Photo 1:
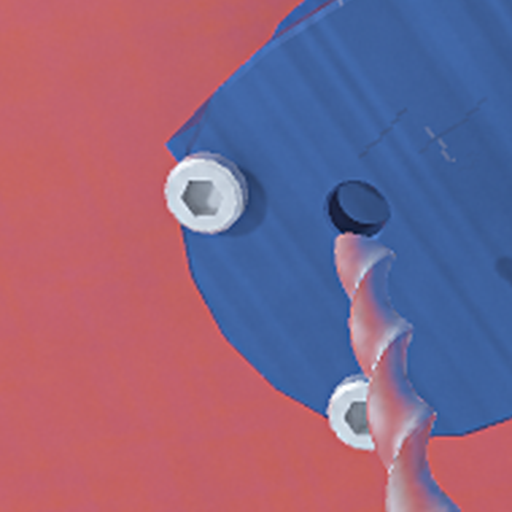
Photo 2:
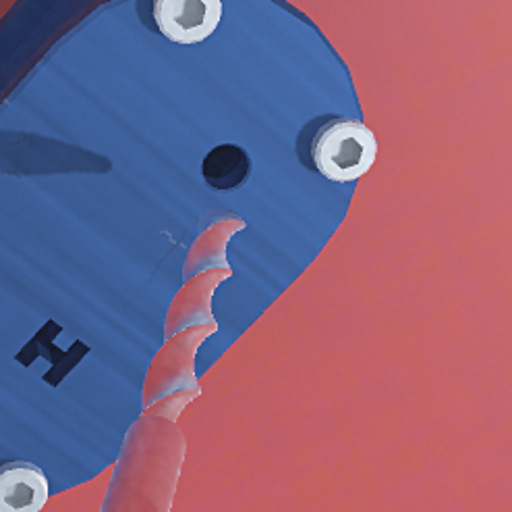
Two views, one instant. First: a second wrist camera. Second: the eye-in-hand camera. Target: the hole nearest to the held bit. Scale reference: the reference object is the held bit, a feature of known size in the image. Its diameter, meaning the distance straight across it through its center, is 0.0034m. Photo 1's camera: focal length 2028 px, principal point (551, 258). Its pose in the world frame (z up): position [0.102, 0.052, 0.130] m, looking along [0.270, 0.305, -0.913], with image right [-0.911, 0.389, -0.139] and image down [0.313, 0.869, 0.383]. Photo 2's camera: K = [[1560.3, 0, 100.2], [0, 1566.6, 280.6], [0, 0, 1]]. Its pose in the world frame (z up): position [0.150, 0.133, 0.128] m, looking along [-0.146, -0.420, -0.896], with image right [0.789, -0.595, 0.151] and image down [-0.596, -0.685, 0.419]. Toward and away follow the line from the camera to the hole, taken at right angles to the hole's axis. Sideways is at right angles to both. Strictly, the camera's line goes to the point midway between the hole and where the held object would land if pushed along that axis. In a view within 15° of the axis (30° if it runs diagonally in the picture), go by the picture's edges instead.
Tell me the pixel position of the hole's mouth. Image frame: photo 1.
(357, 212)

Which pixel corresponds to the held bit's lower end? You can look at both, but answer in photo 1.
(363, 248)

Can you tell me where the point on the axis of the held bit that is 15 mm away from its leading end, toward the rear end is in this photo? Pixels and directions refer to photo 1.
(393, 381)

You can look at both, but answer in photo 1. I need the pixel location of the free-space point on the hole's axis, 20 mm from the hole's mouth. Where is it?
(269, 351)

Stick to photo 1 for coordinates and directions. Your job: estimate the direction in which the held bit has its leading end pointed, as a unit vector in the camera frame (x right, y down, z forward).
[-0.18, -0.46, 0.87]

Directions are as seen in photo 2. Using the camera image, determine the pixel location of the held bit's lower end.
(222, 219)

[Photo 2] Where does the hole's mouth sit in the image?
(225, 168)

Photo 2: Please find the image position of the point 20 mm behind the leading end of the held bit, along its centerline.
(186, 341)

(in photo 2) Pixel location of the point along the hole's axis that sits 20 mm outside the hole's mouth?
(293, 275)

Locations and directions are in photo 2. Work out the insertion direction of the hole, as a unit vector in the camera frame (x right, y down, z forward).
[-0.15, -0.42, 0.90]

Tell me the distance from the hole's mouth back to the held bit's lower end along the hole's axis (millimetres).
7.2

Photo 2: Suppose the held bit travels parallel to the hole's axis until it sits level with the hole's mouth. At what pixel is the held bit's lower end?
(202, 183)

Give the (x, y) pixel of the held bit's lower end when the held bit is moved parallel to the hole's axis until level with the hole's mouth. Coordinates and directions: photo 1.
(389, 203)

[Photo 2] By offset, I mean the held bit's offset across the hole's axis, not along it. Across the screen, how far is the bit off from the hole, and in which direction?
2.2 mm to the left

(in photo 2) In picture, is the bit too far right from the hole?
No

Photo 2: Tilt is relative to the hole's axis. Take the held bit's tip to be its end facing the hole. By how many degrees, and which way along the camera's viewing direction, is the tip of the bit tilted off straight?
10.3° away from the camera

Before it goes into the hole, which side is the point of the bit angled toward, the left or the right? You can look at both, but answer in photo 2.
It's angled toward the right.

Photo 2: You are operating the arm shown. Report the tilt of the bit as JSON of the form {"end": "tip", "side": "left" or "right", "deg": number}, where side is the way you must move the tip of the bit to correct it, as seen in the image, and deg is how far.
{"end": "tip", "side": "left", "deg": 16.3}

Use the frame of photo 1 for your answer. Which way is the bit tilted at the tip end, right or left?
Left

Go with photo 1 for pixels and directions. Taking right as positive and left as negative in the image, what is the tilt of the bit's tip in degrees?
-18.5°
